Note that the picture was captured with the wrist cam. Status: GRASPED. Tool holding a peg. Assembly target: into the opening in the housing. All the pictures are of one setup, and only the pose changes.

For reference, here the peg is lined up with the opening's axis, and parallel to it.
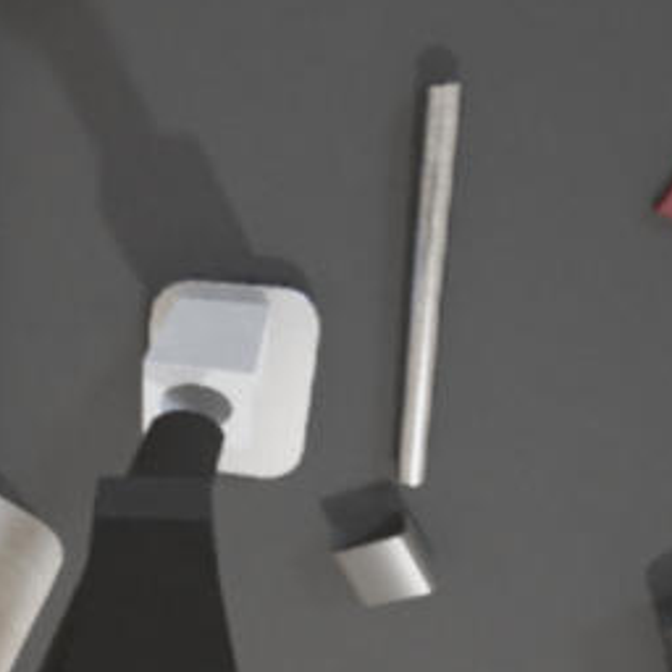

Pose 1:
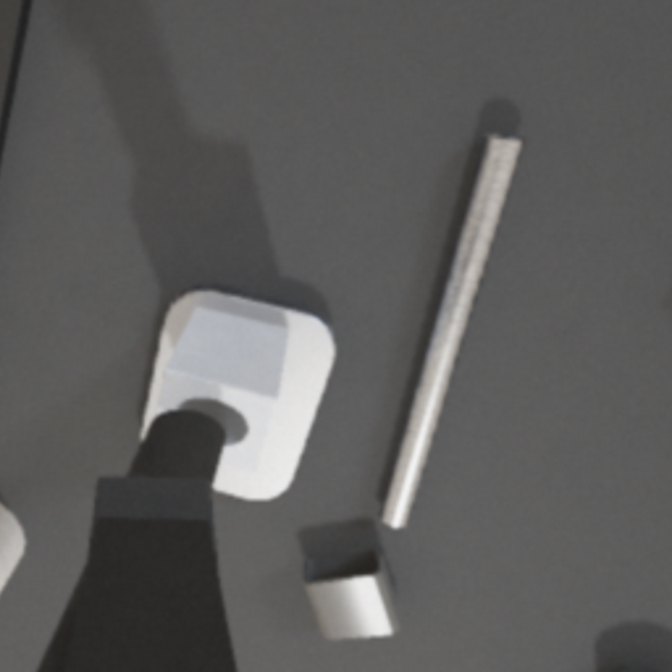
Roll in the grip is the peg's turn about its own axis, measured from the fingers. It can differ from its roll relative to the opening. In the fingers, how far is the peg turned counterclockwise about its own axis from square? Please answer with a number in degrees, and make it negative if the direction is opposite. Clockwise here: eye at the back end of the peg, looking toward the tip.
0.0
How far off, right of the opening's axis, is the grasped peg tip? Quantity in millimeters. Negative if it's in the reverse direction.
-4
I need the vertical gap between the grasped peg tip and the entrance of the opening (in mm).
7

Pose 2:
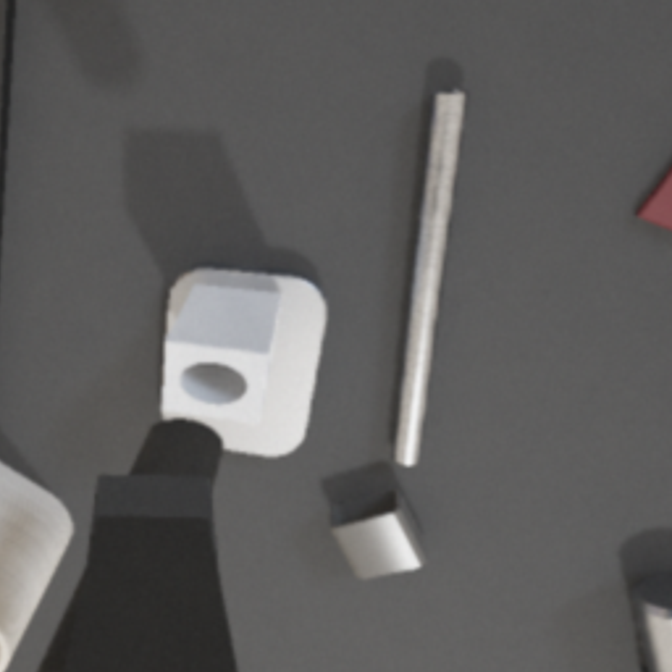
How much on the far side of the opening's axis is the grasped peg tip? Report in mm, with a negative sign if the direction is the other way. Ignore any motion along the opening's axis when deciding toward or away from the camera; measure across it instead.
1
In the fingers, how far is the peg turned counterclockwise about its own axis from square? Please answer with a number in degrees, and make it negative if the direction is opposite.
0.0
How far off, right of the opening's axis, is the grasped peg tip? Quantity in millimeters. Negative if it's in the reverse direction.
-2
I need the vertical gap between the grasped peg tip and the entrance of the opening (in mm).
29

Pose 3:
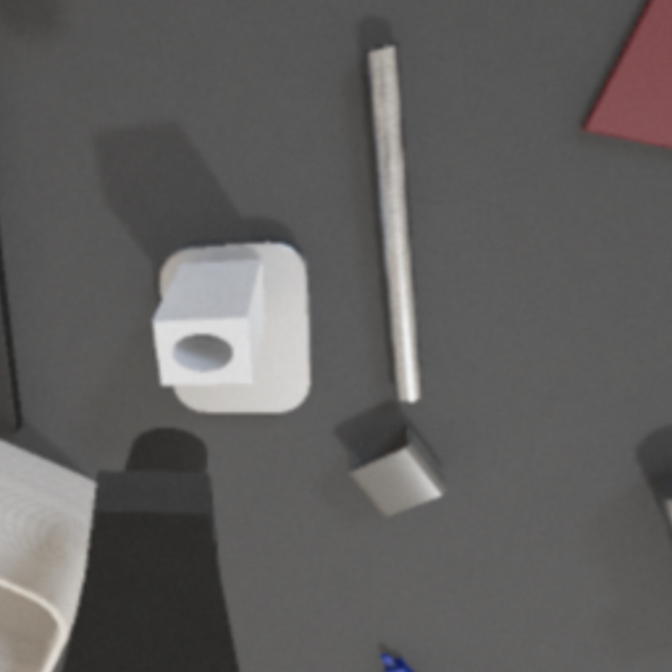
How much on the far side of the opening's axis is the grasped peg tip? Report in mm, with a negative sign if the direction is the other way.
0
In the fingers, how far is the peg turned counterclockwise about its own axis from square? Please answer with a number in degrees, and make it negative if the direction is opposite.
-0.1
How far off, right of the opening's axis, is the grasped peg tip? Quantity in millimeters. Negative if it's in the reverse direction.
0
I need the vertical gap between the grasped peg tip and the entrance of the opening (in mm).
48

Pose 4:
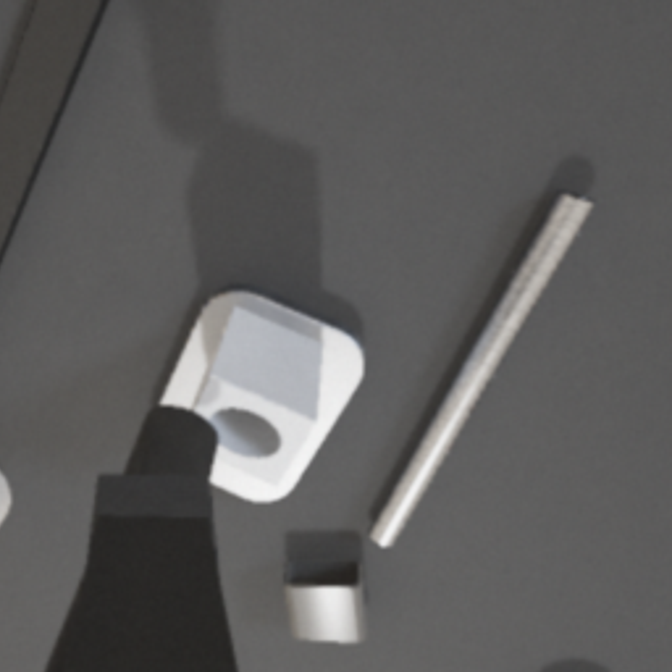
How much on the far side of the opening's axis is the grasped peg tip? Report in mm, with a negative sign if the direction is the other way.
-1
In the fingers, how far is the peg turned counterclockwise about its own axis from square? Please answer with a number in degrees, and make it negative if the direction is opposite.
-20.8
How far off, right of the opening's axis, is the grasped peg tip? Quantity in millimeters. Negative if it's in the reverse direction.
-14
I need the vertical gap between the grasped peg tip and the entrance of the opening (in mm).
9
